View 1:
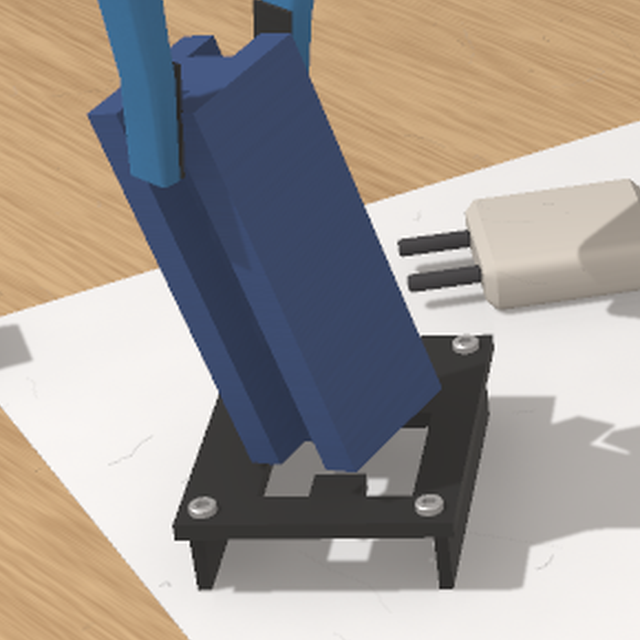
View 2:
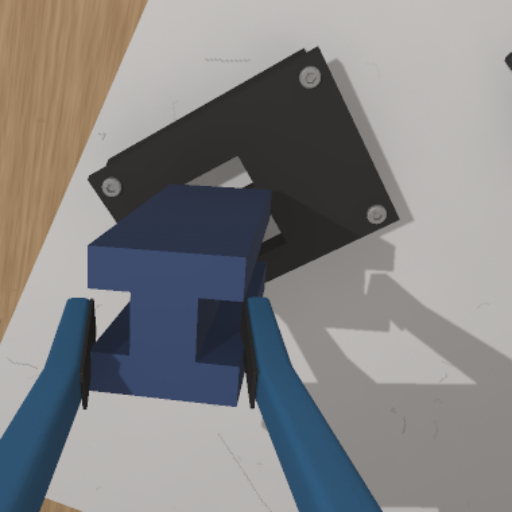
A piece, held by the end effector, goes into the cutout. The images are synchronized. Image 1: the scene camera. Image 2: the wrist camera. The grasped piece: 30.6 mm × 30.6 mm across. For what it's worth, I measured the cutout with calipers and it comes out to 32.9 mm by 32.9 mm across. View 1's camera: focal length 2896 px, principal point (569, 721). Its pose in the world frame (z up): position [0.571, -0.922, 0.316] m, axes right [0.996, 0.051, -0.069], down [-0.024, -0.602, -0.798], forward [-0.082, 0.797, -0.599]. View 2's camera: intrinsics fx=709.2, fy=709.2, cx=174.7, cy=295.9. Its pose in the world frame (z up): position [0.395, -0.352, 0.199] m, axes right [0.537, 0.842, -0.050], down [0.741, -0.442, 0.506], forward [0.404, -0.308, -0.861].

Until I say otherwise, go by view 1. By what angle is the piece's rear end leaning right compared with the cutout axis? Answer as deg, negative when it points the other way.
-15

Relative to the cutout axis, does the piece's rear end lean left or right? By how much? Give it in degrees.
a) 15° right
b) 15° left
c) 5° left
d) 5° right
b

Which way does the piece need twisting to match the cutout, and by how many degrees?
Counterclockwise, 31°

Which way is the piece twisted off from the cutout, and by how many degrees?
Clockwise, 31°

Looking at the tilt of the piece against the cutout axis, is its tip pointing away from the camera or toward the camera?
Toward
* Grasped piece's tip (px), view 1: (346, 425)
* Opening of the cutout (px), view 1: (345, 454)
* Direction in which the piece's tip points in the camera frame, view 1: [0.33, 0.77, 0.55]
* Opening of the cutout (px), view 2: (216, 224)
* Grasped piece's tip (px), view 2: (217, 236)
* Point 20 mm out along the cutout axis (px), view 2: (216, 253)
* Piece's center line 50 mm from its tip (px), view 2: (191, 281)
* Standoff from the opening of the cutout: 7.1 mm
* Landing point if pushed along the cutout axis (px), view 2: (217, 227)
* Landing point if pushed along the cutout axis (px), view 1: (350, 453)

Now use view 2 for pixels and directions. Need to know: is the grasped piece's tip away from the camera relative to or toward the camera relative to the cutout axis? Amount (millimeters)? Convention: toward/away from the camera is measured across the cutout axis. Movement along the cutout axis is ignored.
Away, 0.8 mm
